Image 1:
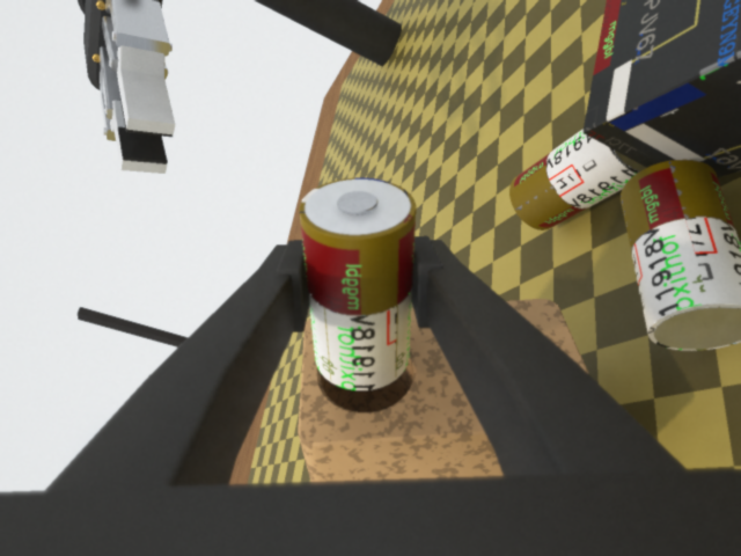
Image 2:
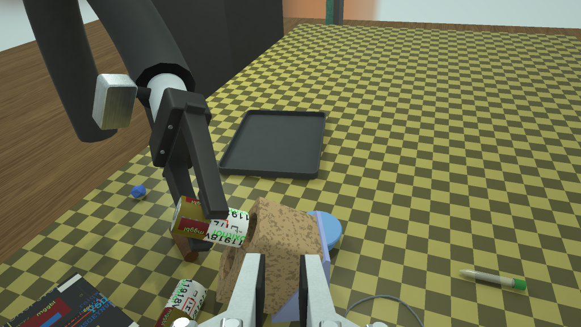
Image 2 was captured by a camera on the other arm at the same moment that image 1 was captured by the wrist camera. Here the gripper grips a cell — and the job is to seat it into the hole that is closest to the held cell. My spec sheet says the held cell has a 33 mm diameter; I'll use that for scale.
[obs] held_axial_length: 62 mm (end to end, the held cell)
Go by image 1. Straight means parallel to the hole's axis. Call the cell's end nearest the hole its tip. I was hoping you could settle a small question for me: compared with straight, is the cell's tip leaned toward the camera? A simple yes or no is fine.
Yes

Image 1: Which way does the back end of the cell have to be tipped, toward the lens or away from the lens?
Toward the lens

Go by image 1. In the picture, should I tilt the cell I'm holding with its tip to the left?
No

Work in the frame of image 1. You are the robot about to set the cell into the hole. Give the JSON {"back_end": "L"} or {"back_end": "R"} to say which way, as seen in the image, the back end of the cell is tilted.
{"back_end": "R"}

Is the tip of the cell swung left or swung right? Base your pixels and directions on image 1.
It's swung left.

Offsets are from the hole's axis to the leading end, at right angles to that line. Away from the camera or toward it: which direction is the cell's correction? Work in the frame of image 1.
Toward the camera.

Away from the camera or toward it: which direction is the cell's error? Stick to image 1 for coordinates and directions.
Away from the camera.

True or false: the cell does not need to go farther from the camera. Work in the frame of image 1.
True

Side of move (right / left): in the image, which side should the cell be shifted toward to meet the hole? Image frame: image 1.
Right

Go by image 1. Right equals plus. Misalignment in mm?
-1 mm

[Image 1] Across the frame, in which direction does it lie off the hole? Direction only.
left
